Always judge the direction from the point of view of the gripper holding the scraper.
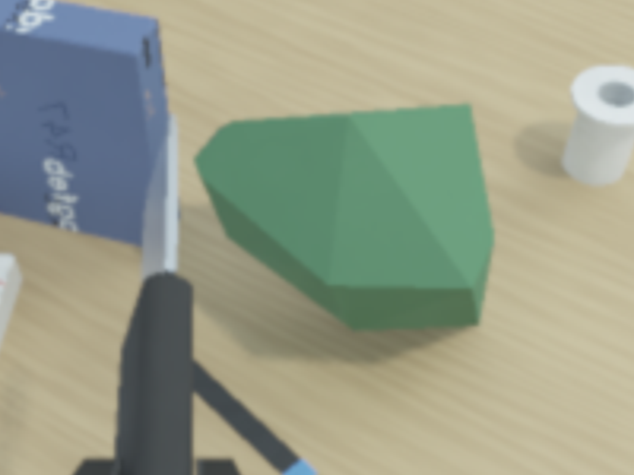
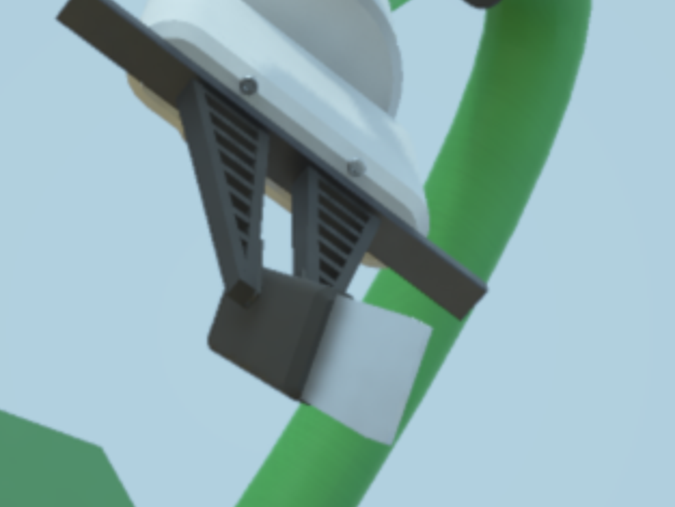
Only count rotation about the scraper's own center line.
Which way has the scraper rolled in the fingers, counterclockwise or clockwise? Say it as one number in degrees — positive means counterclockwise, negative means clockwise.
-16.1
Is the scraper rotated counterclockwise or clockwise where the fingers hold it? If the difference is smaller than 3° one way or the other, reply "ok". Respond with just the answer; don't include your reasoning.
clockwise
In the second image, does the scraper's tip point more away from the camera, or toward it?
toward
